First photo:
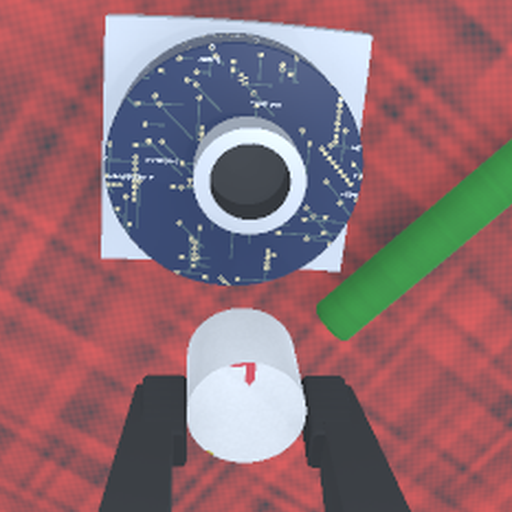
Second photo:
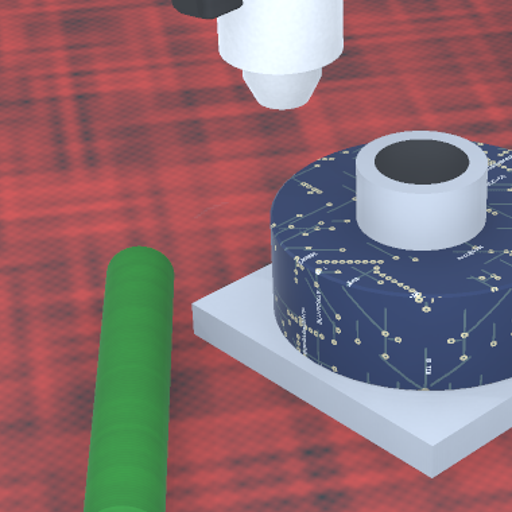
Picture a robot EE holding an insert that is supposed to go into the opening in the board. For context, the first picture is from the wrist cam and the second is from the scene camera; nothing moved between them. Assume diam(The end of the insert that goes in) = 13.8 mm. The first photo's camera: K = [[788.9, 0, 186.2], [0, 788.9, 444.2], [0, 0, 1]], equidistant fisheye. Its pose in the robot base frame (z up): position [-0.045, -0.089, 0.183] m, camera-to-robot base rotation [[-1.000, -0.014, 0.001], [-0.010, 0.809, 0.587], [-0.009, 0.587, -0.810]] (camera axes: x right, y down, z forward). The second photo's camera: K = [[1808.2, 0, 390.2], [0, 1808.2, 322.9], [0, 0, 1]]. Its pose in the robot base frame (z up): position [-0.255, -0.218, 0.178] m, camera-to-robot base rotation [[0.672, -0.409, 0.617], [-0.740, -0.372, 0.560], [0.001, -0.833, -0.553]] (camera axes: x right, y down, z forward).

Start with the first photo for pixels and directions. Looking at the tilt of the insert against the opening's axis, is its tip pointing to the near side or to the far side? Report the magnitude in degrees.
0°

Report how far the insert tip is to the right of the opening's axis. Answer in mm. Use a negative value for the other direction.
-6.7

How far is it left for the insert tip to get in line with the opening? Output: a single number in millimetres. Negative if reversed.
-6.7

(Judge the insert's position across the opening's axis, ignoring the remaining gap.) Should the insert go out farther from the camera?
No

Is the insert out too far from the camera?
Yes

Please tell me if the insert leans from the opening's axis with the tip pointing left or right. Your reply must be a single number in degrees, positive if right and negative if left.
0

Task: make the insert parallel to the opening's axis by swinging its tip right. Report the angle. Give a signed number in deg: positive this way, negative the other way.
0
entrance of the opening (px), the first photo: (250,182)
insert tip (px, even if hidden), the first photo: (238,333)
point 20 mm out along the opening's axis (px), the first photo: (257,216)
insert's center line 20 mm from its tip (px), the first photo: (243,383)
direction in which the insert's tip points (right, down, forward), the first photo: [0.01, -0.59, 0.81]
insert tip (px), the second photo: (283,97)
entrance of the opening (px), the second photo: (421,161)
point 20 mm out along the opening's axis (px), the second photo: (423,50)
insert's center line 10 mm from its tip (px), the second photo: (281,45)
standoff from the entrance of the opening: 0.2 mm
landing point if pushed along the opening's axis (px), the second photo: (283,98)
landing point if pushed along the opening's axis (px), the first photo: (238,333)
